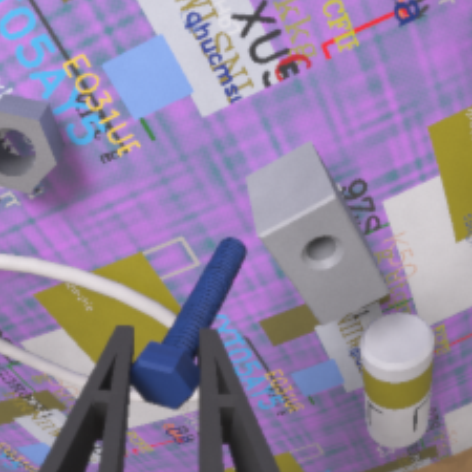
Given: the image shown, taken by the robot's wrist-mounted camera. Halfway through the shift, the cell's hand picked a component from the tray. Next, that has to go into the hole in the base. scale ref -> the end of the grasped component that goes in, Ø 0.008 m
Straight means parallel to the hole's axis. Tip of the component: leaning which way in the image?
Right
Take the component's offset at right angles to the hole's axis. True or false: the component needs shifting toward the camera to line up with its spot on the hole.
False
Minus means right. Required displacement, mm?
-23.7 mm
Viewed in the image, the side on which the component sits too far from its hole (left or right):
Left
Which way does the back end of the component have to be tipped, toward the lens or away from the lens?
Away from the lens
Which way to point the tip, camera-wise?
Toward the camera.
